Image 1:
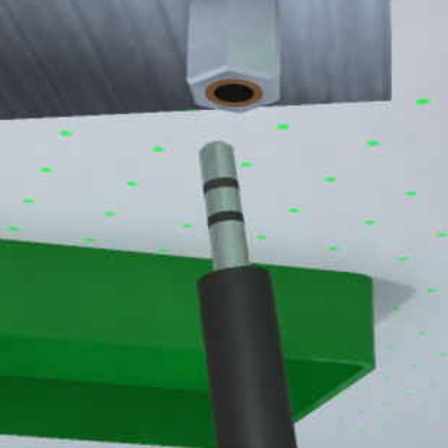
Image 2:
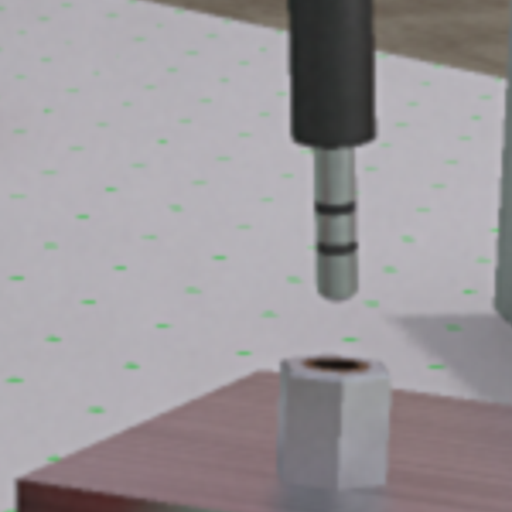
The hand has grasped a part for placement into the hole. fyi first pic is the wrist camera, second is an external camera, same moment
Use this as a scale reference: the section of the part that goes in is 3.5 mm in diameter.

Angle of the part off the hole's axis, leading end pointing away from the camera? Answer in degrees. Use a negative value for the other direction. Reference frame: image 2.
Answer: 8

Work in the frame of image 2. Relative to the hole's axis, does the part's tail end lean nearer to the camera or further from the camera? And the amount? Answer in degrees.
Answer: nearer, 8°

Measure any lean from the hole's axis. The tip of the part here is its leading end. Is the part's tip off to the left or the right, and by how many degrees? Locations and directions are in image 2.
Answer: The right, 4°

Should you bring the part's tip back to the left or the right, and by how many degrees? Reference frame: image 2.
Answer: The left, 4°

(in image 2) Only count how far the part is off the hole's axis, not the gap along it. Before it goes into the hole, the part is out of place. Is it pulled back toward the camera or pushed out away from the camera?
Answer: Pushed out

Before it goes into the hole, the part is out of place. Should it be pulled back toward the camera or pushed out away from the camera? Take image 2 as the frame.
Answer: Pulled back

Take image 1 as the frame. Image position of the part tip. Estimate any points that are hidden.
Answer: (215, 146)

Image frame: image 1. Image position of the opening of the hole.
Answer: (233, 93)

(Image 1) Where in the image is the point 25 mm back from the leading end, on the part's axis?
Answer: (249, 394)

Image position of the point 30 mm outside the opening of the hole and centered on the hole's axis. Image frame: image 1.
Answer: (227, 389)

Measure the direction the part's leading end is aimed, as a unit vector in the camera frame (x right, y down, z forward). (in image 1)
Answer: [-0.11, -0.91, 0.39]

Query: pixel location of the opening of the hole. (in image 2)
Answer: (336, 365)

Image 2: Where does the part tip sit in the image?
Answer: (337, 297)

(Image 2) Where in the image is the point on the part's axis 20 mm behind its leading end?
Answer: (332, 67)

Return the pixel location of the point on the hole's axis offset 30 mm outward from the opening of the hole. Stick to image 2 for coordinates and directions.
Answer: (353, 8)

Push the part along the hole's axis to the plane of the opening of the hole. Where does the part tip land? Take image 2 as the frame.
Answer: (334, 359)

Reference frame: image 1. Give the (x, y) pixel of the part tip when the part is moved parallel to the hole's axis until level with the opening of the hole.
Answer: (216, 98)
